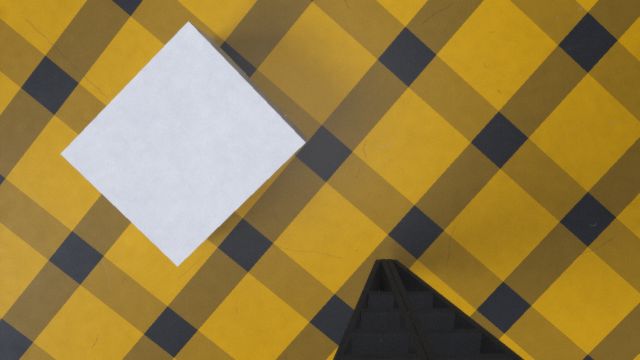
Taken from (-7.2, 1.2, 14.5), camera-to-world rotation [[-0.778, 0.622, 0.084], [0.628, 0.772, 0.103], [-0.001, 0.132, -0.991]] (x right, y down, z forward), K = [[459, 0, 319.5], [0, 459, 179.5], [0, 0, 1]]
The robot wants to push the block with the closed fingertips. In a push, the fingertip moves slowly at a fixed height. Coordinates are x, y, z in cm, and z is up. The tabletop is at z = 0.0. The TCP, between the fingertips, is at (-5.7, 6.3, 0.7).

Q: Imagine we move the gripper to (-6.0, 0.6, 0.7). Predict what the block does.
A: It slides, and turns counterclockwise by about 25° (seen from above).
